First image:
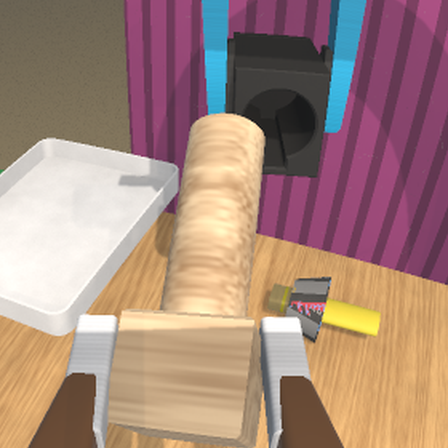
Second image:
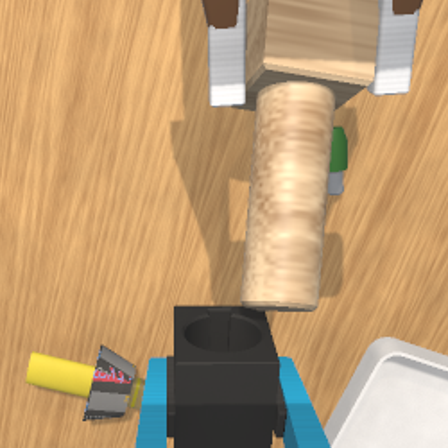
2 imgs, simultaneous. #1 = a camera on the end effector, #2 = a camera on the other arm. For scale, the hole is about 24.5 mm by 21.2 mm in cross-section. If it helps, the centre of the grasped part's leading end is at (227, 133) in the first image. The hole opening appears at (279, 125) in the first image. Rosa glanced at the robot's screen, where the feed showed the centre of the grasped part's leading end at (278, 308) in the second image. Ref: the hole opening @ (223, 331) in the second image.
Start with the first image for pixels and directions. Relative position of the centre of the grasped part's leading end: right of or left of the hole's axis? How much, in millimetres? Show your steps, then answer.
Leading end at (227, 133), hole at (279, 125)
Gap along the axis ≈ 6.4 mm
Pushed straight in, it lands at (227, 125)
Its miss has a component of 51.2 px left
Scale that way ≈ 3.5 px/mm
Offset = 51.2 / 3.5 = 14.6 mm
Final answer: Left, 14.6 mm
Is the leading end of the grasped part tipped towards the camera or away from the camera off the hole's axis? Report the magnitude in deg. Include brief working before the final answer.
Leading end at (227, 133)
50 mm back along its center line: (204, 304)
If it were straight, that would be at (226, 234)
The difference has a component of 87.5 px away from the camera
At about 3.63 px/mm, that's 87.5 / 3.63 = 24.1 mm
Its tail end leans asin(24.1 / 50) = 29° that way, so its leading end points towards the camera
Final answer: Towards, 29°
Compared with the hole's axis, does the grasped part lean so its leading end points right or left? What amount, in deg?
Right, 9°
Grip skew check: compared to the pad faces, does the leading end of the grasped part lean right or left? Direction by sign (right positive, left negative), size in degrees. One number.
7
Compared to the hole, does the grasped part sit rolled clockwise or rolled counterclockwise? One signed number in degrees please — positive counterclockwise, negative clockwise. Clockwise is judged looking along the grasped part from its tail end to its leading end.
10
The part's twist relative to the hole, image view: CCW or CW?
CCW
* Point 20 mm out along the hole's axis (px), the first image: (285, 155)
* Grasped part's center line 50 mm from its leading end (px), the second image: (293, 121)
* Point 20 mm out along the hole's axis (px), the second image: (226, 263)
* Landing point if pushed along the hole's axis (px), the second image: (276, 329)
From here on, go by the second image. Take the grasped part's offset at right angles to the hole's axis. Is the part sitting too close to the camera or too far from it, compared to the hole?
Too far
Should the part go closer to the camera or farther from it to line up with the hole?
Closer
